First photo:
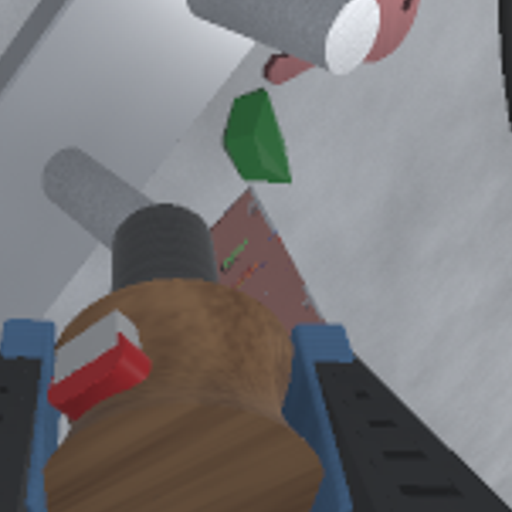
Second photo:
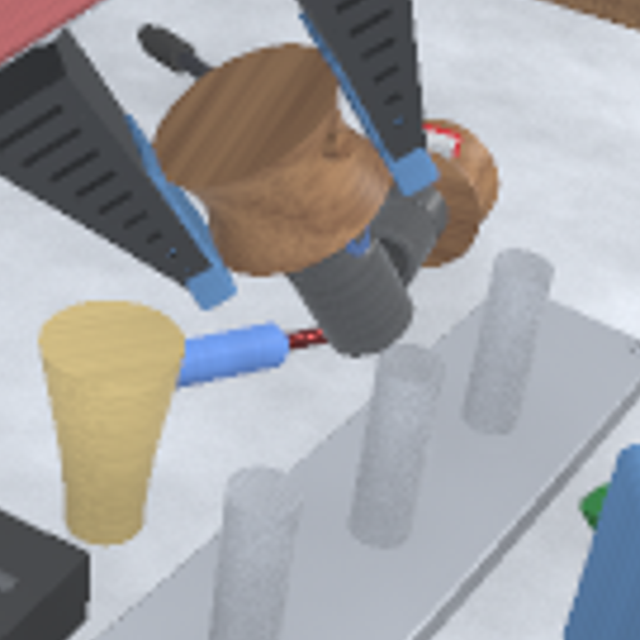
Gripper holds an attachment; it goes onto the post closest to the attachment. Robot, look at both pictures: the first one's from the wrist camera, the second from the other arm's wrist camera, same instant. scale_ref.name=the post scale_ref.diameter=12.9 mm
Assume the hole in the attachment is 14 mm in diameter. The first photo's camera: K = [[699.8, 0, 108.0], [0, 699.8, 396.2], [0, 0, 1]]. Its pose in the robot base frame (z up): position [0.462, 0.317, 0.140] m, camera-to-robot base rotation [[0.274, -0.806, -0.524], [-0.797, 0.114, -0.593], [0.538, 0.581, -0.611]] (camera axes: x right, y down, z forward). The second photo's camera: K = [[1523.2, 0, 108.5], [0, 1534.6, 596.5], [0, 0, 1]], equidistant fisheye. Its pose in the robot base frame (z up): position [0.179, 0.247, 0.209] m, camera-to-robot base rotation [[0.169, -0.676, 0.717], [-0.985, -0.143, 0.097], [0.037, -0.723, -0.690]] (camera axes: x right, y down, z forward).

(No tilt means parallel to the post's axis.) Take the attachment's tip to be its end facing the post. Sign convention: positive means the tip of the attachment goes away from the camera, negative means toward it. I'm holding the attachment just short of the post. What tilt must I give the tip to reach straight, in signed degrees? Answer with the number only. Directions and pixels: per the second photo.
-17.4

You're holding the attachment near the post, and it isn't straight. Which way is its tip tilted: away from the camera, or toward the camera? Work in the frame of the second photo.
away

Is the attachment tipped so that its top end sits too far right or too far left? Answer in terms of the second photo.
left

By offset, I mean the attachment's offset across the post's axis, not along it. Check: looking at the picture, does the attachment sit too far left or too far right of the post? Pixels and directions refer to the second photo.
Too far left

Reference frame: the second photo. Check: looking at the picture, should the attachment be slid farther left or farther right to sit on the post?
Farther right

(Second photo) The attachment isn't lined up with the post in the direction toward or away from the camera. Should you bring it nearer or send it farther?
Nearer

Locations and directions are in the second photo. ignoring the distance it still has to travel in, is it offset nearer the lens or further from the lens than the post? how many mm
further from the lens, 3.9 mm

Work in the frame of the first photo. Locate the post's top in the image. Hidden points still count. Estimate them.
[173, 258]

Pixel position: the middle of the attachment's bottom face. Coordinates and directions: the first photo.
[162, 247]

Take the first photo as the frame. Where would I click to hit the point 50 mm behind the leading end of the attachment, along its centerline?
[177, 476]

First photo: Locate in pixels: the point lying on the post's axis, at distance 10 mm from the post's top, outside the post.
[206, 284]

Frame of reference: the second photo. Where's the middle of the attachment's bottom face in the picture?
[370, 321]

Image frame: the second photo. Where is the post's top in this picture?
[411, 363]

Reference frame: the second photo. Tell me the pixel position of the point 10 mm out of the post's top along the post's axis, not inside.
[420, 318]

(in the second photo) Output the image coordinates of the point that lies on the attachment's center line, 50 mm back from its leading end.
[252, 129]

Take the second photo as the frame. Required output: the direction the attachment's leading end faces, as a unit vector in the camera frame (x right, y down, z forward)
[0.50, 0.52, 0.69]

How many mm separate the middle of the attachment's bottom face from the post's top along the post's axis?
4.8 mm

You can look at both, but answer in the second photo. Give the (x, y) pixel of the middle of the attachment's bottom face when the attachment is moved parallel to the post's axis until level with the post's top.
[367, 343]

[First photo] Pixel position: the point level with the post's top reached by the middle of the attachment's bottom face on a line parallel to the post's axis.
[146, 235]
